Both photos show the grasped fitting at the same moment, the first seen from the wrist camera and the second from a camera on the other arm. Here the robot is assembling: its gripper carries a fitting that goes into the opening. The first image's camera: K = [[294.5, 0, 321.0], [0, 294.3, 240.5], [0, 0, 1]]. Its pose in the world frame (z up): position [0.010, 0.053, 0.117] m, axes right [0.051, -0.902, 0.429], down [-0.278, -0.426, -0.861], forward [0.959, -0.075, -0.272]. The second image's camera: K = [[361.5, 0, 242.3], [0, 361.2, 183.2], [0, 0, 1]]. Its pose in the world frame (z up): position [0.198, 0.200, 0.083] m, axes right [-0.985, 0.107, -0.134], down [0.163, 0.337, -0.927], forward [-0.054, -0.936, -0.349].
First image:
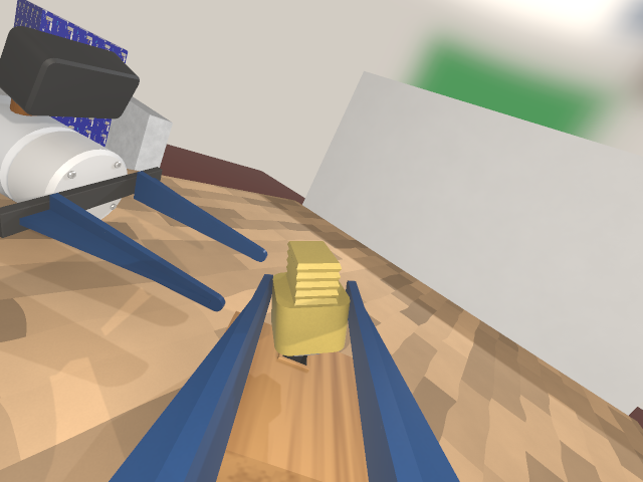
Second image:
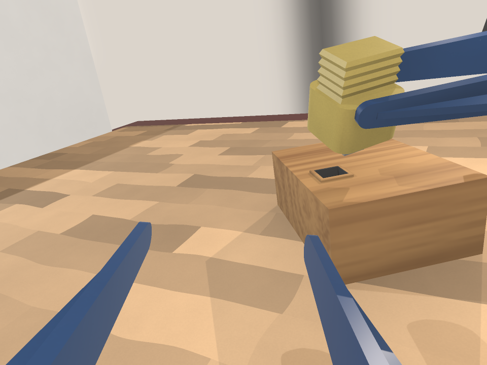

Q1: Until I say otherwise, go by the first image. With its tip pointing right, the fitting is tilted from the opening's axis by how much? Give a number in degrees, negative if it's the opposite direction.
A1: 20
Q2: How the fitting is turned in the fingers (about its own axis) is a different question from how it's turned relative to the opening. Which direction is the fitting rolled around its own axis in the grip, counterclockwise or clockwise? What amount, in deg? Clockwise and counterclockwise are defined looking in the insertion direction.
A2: 13° counterclockwise
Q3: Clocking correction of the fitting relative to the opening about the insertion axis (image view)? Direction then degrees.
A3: CW 13 deg
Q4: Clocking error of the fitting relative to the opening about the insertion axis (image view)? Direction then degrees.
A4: CCW 13 deg
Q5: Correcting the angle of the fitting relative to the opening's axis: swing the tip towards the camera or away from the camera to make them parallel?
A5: towards
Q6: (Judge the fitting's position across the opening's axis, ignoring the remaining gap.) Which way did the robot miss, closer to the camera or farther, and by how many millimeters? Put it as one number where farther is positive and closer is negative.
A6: -9 mm
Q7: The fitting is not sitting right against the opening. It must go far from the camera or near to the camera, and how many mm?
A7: Far from the camera, by 9 mm.
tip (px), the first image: [304, 347]
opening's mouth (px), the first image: [295, 352]
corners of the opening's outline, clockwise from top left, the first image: [285, 340], [307, 348], [306, 365], [283, 356]
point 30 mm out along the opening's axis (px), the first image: [319, 306]
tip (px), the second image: [346, 146]
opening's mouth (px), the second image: [330, 171]
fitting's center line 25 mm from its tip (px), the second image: [353, 102]
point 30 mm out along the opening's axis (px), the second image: [327, 113]
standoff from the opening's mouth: 12 mm
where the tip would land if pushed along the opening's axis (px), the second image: [347, 168]
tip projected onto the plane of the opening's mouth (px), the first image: [295, 365]
